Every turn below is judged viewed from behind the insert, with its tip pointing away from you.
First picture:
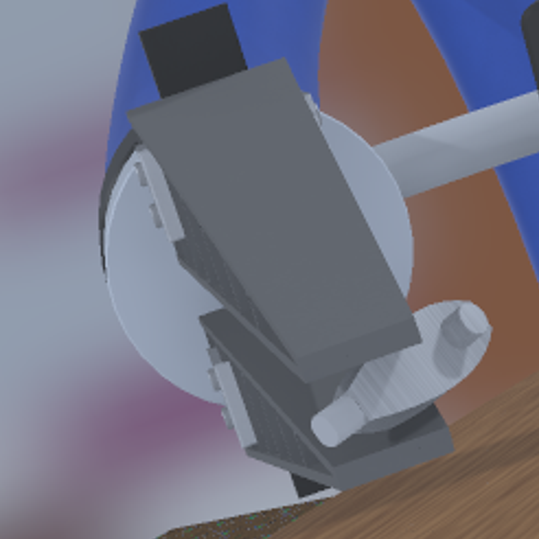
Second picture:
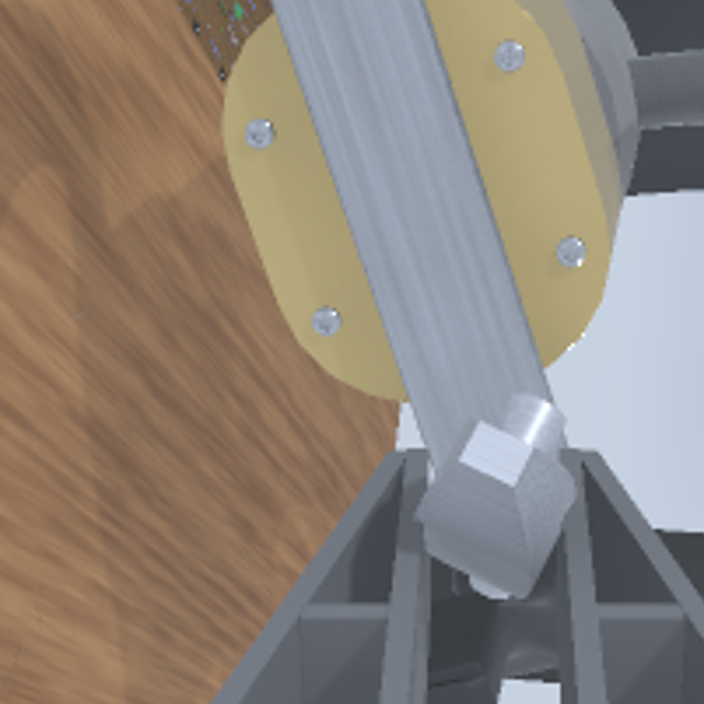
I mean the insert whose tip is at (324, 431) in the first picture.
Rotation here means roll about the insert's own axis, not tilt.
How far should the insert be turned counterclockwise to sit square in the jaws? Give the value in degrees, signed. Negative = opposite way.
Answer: 27
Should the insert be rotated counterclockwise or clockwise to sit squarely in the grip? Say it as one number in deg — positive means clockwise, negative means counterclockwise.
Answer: -27
